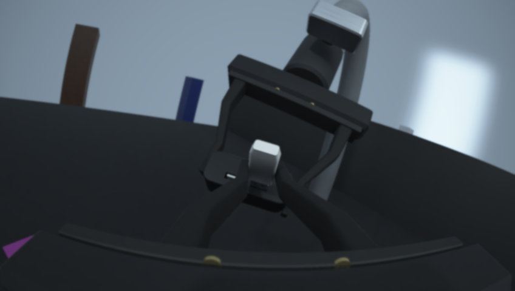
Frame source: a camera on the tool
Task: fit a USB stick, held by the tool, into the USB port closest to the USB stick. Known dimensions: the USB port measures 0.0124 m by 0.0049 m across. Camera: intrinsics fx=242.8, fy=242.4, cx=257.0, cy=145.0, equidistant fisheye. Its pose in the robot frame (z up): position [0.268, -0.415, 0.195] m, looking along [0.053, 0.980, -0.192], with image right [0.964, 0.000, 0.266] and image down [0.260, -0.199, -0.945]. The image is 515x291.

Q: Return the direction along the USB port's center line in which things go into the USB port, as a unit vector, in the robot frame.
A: [0.12, 0.71, -0.69]
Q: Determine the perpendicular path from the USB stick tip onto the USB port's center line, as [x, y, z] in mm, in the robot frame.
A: [0.0, 0.0, 0.0]
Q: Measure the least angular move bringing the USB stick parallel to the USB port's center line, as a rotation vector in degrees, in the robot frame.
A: [0, 0, 0]
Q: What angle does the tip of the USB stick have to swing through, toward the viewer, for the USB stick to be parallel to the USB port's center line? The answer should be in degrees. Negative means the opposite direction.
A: 0
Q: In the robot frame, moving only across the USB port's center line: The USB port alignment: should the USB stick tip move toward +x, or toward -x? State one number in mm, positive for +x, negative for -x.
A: 0.0
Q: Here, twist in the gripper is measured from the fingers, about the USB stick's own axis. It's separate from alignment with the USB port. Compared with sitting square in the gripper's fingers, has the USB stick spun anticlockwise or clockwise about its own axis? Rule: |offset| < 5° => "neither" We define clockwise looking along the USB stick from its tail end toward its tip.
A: clockwise
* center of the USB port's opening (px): [259, 185]
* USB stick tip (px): [259, 185]
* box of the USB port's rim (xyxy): [249, 180, 268, 191]
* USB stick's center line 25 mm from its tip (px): [262, 169]
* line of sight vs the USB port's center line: 24°
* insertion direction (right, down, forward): [-0.07, 0.54, 0.84]
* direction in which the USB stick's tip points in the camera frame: [-0.07, 0.53, 0.84]
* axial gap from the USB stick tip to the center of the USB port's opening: 1.5 mm
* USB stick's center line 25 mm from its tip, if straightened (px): [262, 168]
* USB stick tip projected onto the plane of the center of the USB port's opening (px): [259, 185]
